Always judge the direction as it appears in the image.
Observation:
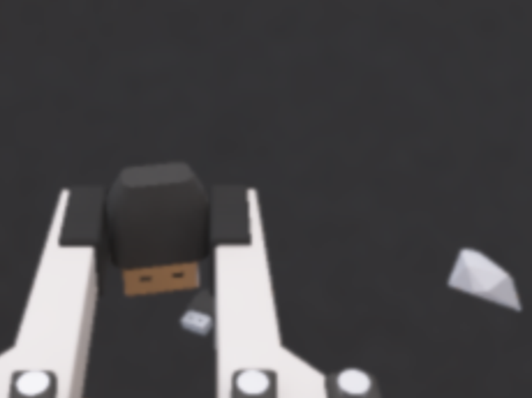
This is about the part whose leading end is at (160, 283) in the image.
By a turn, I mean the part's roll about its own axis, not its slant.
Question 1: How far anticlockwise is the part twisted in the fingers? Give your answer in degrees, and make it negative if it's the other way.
+10
